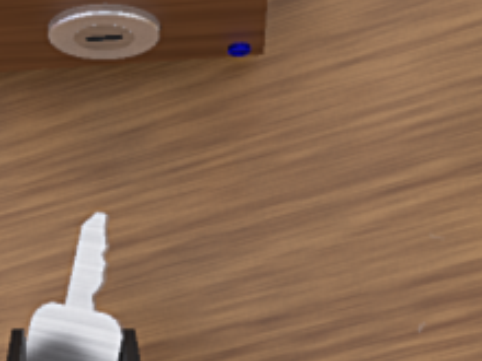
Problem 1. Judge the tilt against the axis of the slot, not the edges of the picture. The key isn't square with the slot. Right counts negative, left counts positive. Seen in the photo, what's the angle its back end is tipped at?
11.8°

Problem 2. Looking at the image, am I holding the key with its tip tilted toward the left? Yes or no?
No

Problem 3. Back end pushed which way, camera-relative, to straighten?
Toward the camera.
